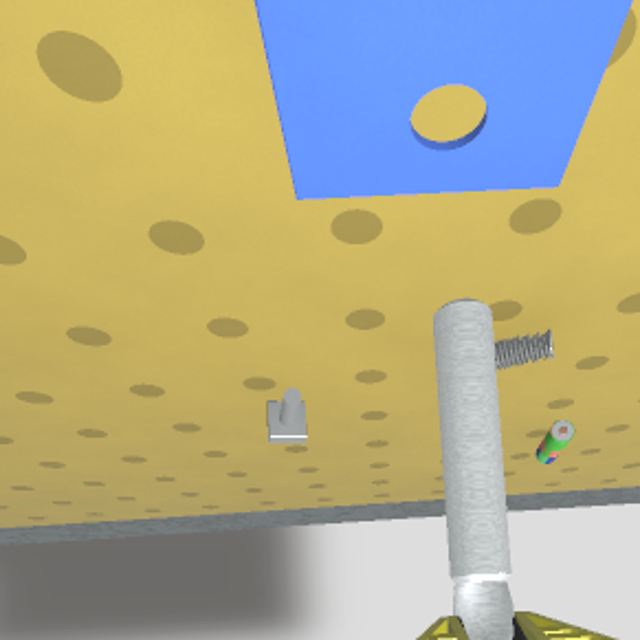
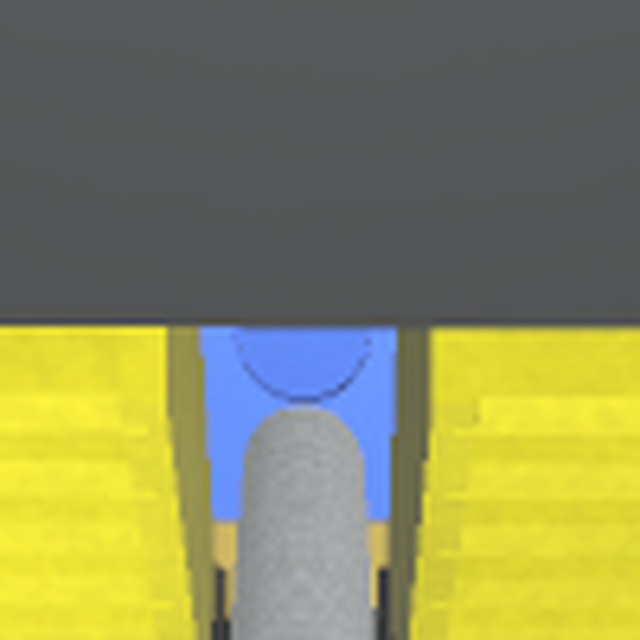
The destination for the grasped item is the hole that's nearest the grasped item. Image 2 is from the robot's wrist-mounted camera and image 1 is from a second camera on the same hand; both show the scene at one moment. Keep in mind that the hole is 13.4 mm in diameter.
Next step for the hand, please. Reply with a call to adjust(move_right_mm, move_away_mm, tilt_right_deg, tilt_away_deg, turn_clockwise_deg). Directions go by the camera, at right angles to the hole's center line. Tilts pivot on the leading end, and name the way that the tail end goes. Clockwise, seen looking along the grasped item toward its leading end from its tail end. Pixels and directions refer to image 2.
adjust(0.1, -1.3, 0, 0, 0)
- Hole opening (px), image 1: [448, 119]
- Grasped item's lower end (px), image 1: [461, 311]
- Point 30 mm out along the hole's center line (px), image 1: [461, 286]
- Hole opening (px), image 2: [302, 326]
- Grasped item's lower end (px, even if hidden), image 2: [303, 468]
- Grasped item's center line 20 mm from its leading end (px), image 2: [302, 562]
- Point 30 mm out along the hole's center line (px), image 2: [303, 435]
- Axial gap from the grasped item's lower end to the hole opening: 33.7 mm
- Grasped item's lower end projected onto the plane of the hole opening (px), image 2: [302, 342]
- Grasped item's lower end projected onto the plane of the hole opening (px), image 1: [447, 126]
